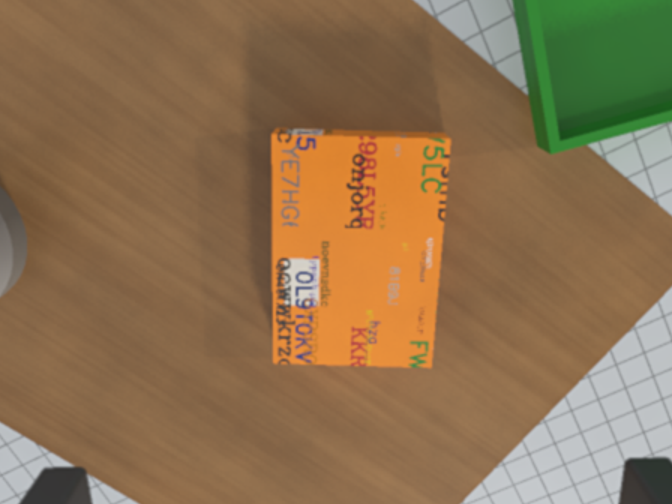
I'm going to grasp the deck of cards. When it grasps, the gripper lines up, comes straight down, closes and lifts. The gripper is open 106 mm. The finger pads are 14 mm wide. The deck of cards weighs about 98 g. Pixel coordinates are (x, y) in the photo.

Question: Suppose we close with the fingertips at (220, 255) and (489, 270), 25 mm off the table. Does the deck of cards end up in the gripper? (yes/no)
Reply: no
